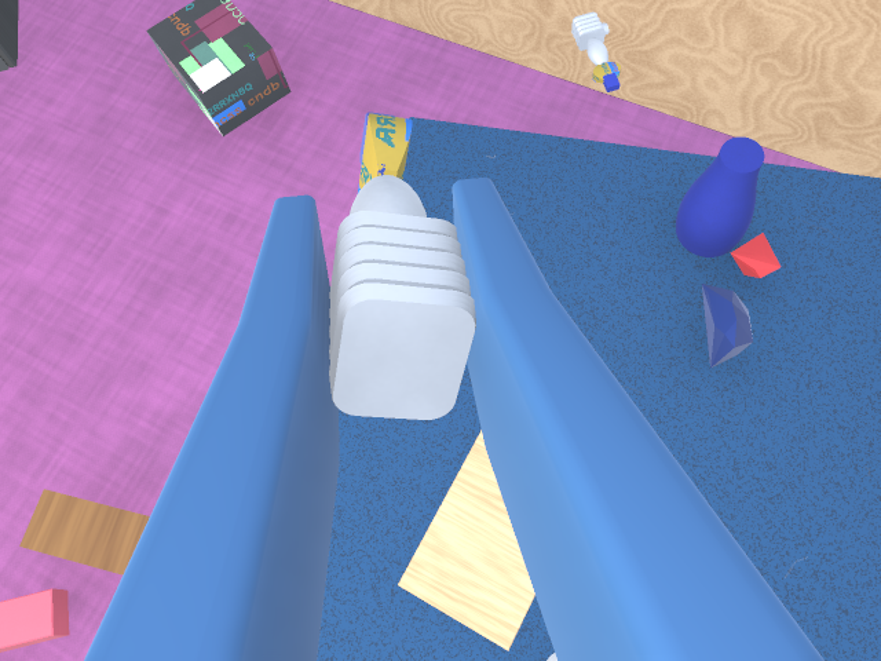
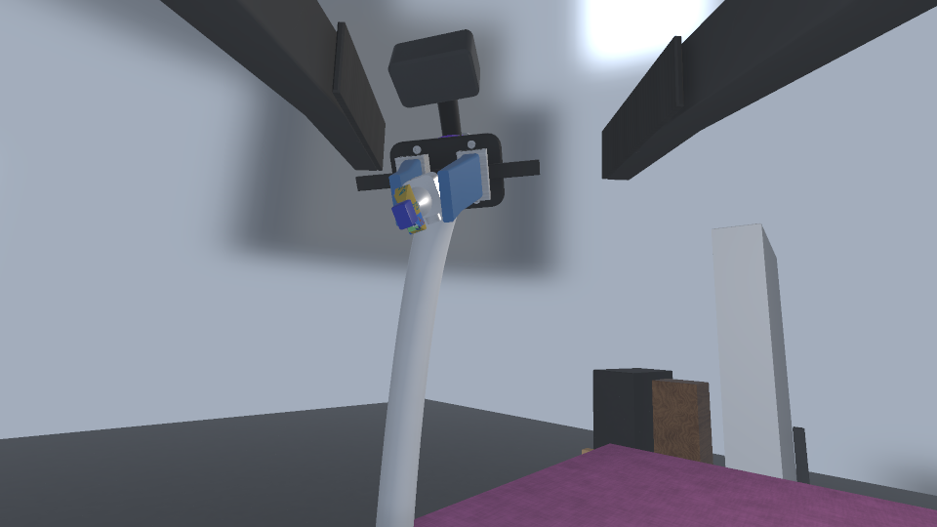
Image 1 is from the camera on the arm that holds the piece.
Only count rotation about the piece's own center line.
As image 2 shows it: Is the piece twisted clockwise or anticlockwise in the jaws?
anticlockwise
